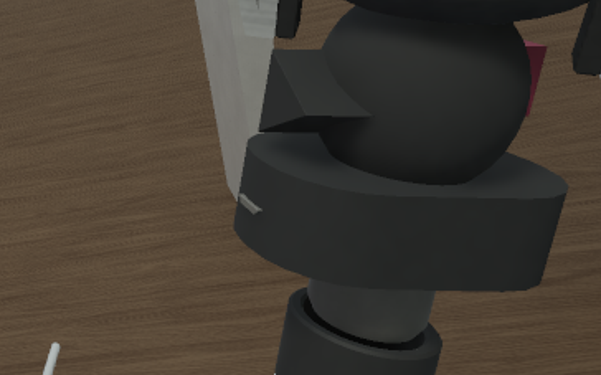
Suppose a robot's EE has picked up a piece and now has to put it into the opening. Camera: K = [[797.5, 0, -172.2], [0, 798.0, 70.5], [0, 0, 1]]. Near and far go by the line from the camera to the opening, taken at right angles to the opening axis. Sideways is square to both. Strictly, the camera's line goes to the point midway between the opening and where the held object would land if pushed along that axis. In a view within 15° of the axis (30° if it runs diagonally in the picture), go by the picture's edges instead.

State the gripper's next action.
It's lined up and straight, so push it straight in.
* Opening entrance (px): [362, 317]
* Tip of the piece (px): [362, 316]
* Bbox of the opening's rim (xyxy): [304, 290, 425, 348]
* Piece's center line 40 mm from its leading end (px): [429, 19]
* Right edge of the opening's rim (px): [425, 336]
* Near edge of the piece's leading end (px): [358, 336]
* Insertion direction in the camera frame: [-0.02, 0.96, 0.27]
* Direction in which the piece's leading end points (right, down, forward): [-0.01, 0.96, 0.27]
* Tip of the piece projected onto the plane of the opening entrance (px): [362, 317]
